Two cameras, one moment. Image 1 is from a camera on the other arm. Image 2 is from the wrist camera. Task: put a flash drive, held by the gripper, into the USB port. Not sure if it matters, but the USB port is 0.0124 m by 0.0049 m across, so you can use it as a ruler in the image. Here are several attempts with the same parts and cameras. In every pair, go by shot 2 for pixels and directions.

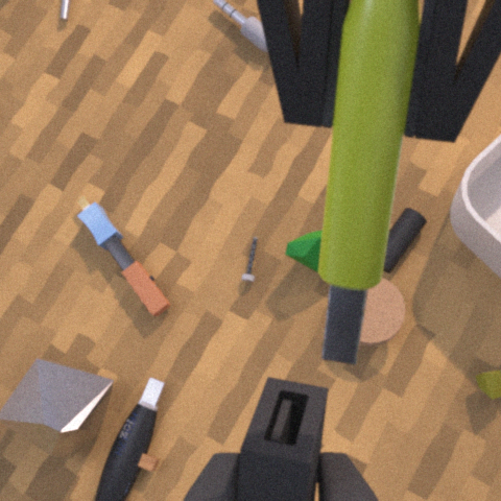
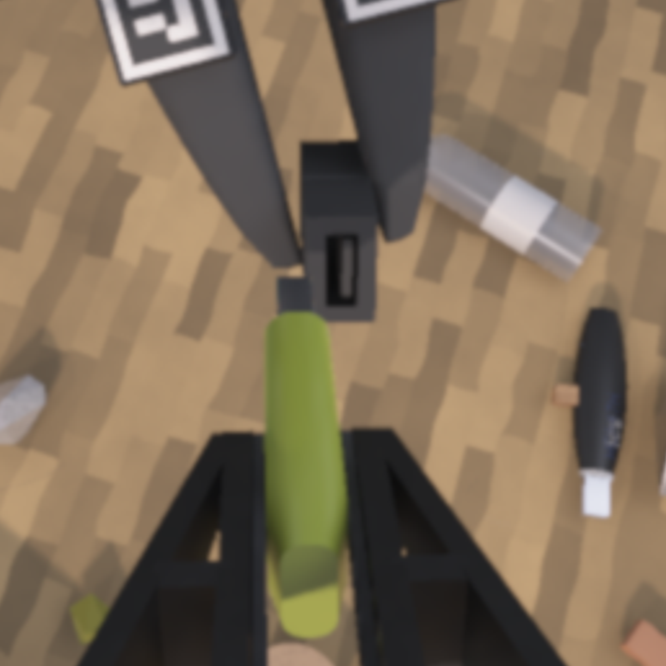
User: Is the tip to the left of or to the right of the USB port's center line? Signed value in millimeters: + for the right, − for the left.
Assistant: -7.1

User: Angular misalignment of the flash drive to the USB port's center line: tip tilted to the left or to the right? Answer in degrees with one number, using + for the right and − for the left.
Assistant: 0

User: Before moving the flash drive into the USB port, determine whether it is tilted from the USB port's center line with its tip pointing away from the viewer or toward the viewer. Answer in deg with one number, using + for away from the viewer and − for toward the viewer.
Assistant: 0

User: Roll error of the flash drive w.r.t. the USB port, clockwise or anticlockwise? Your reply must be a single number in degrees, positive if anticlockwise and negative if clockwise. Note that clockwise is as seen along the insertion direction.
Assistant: 0

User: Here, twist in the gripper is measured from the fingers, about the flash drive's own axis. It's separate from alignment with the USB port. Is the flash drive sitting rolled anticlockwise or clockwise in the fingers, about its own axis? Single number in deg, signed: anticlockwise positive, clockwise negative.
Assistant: 0

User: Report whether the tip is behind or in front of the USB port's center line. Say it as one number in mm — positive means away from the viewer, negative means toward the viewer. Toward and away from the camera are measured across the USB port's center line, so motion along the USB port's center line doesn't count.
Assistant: -5.7

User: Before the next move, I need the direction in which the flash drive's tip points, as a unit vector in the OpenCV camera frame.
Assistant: [-0.01, -0.43, 0.90]

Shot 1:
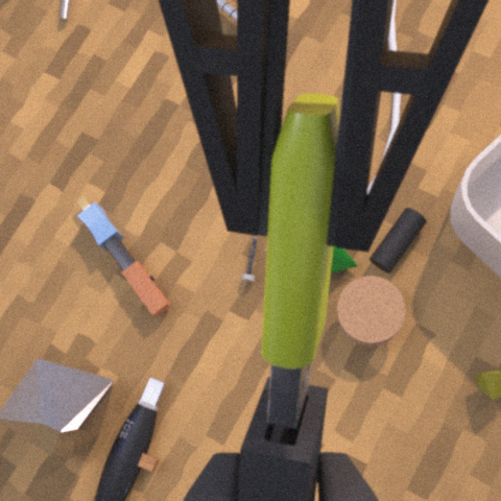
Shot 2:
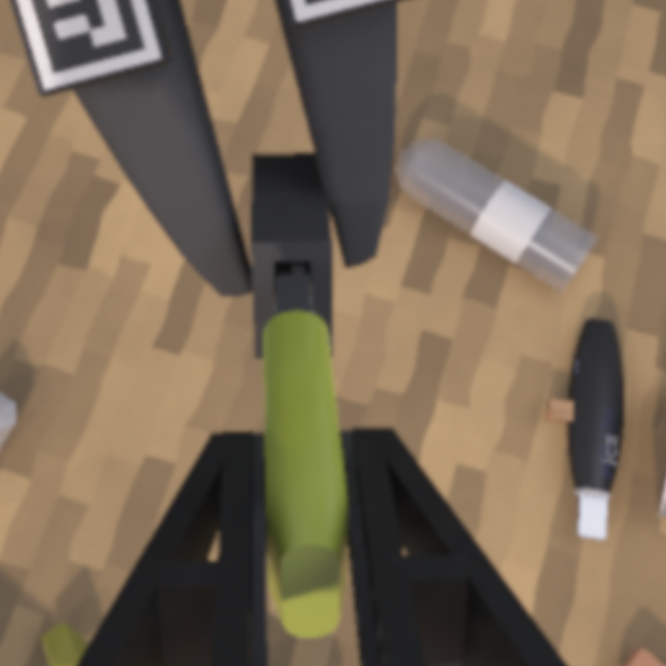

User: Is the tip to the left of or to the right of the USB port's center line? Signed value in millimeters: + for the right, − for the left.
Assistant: -0.1

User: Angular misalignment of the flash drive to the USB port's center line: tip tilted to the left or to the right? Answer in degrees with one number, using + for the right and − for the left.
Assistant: 0

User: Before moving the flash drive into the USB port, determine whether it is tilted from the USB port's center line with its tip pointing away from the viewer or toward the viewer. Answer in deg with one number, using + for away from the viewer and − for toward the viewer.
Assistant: 0

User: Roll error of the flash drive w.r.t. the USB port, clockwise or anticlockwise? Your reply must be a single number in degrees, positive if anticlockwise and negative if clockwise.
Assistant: 0

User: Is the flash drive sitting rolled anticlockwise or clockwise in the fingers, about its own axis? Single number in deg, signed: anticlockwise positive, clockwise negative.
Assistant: 0

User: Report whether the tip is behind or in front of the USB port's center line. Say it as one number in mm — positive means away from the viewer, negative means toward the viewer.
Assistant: +0.2

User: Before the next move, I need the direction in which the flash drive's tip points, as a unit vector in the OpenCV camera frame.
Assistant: [-0.02, -0.44, 0.90]

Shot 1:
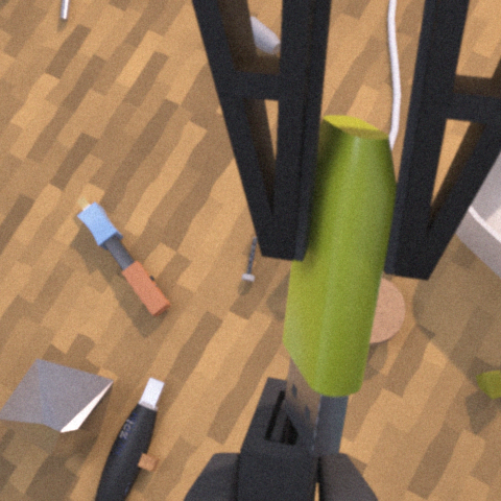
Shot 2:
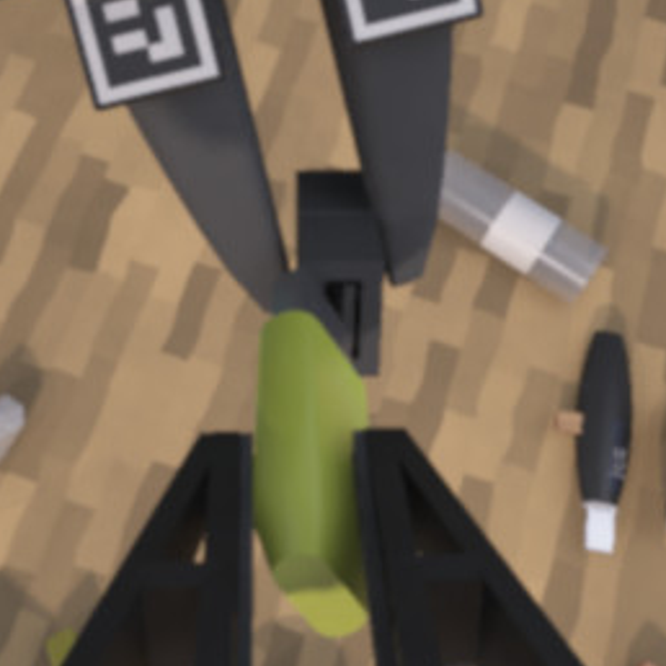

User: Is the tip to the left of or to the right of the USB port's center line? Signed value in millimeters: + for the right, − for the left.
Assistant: -3.8

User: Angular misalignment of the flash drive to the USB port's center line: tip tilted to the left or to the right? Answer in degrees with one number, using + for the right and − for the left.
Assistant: +2

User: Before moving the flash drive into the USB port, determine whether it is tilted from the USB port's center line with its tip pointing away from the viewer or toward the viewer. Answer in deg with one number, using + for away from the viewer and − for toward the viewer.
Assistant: -2

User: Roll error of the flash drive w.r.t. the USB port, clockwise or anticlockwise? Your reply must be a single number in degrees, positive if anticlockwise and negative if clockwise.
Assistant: +32

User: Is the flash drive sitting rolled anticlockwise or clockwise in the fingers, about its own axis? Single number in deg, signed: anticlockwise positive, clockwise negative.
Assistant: +30

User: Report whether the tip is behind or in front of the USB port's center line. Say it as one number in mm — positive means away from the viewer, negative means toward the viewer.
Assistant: -3.4

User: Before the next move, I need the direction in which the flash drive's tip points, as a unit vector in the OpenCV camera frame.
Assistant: [0.02, -0.47, 0.88]

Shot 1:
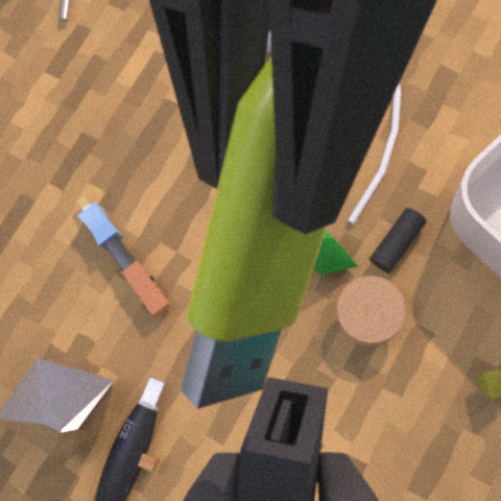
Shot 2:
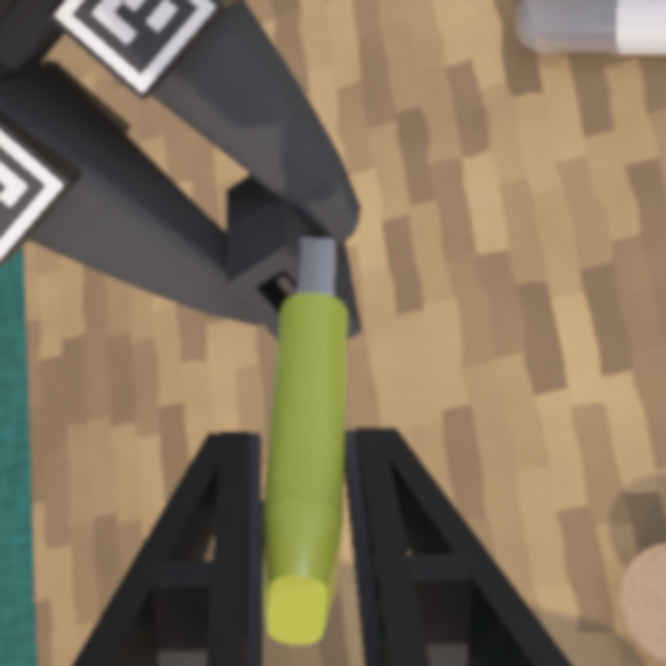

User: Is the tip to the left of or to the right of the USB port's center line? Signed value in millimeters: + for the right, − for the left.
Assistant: +3.2

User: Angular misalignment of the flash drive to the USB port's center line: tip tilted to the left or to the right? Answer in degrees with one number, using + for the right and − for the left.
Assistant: +7

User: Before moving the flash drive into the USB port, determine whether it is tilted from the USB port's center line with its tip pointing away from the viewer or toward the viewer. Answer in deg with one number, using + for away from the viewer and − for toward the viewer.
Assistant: -9

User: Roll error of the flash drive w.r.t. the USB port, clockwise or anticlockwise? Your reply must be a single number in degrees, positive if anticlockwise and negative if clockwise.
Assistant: -38

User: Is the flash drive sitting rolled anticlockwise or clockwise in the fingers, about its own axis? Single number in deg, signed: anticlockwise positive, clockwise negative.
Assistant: -3

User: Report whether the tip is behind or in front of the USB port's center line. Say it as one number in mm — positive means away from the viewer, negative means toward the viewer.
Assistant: -11.5

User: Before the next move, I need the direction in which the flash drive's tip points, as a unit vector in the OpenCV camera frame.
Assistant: [0.07, -0.61, 0.79]

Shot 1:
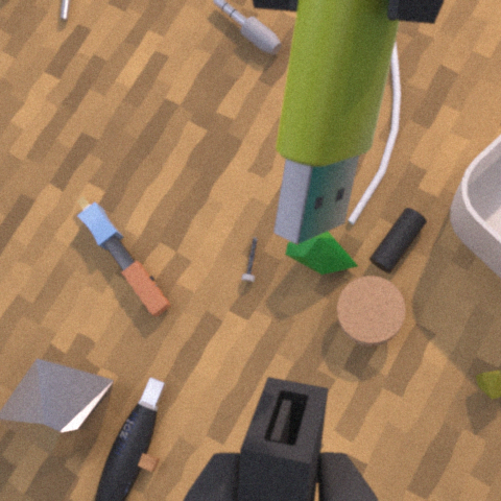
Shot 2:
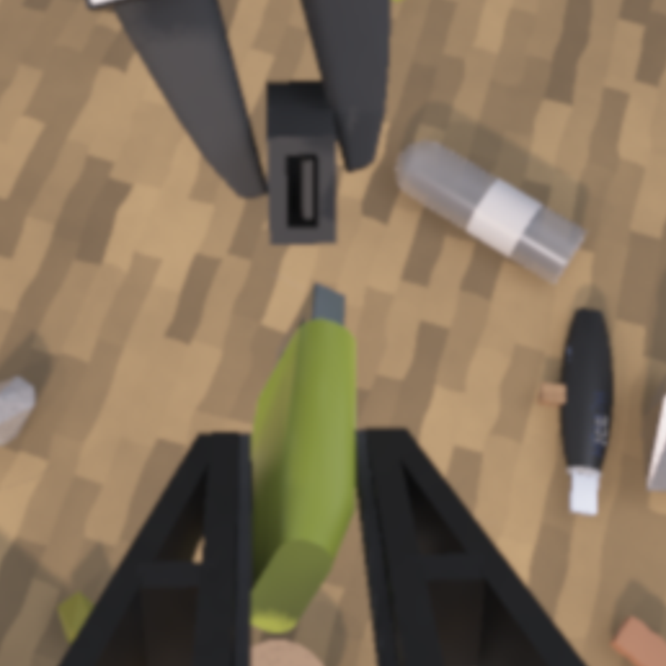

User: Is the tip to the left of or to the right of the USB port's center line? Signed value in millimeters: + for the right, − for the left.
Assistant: -0.5

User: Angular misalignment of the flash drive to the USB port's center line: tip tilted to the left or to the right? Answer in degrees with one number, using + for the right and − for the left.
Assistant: +5

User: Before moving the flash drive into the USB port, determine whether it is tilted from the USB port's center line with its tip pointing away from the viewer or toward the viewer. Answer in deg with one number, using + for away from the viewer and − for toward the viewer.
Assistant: 0

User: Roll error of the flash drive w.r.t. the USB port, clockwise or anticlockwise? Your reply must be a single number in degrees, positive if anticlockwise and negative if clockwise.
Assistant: -27

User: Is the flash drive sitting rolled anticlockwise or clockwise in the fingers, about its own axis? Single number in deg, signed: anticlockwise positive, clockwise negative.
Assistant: -27

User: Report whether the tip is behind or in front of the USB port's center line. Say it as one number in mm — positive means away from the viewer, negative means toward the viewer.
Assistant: +5.6

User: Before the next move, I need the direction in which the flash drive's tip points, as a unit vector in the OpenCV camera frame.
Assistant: [0.08, -0.40, 0.92]
